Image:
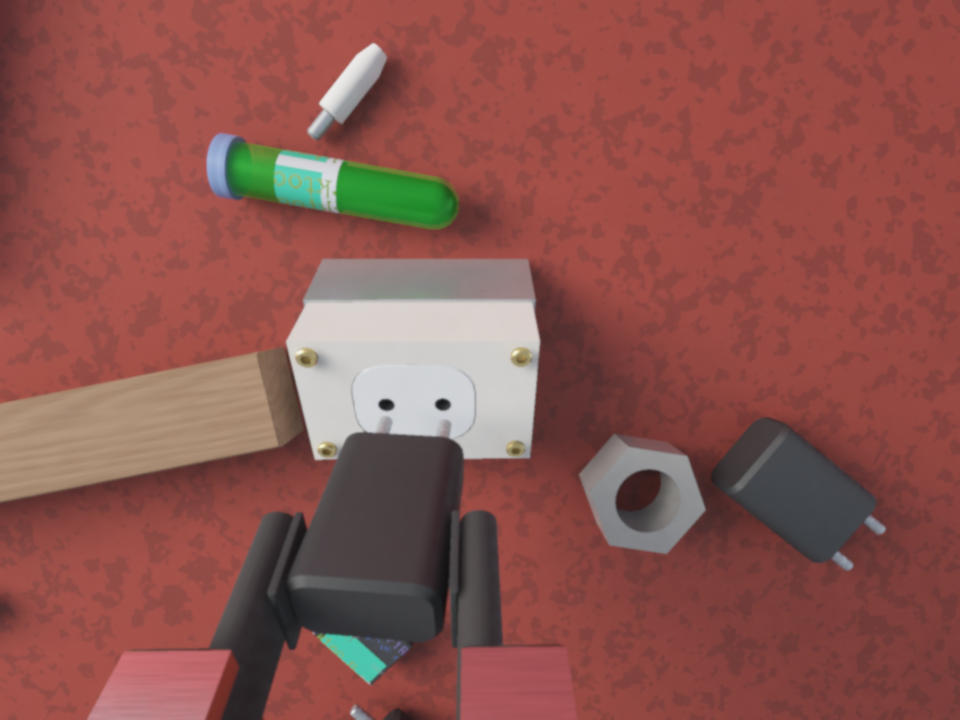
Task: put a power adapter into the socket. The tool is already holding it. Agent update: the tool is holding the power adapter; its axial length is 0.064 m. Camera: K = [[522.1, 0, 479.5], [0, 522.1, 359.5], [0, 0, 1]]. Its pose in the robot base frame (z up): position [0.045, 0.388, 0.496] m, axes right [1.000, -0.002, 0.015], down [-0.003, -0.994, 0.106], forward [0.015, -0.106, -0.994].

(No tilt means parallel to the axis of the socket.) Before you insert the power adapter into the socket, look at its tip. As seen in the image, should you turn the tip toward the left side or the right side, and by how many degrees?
The left side, 5 degrees
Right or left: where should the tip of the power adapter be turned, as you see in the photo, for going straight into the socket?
left
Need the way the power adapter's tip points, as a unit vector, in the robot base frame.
[0.09, 0.48, -0.87]
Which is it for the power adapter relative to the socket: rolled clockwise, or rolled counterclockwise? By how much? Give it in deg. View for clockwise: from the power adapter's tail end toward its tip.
0°
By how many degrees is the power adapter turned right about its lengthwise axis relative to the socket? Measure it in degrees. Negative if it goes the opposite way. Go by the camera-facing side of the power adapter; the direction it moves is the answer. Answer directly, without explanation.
0
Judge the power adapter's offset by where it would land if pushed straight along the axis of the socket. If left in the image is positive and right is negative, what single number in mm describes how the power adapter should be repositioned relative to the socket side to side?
+1.1 mm
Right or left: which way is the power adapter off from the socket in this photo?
It's off to the right.
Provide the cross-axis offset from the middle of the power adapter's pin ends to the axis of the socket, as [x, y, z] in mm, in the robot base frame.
[-1.3, -1.0, -0.6]
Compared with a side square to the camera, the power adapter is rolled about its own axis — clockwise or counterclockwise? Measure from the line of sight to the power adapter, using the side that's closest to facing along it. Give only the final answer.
Counterclockwise
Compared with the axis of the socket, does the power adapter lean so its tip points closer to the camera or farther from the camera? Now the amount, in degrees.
1° closer
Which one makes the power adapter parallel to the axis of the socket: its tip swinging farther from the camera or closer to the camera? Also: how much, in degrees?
1° farther
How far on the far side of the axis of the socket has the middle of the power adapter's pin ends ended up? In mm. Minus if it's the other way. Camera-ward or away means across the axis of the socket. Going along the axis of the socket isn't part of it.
-1.4
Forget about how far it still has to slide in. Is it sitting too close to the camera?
Yes
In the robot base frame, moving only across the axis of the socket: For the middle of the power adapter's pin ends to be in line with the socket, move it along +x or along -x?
-x
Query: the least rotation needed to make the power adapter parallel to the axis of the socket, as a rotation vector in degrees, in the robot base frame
[0, 5, 3]
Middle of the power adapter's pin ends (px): (415, 421)
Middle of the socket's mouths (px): (414, 404)
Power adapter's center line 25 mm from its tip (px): (399, 480)
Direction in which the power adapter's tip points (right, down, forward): [0.08, -0.57, 0.82]
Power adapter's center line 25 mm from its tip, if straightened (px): (408, 480)
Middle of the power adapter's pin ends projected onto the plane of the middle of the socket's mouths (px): (418, 402)
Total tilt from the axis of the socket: 5°
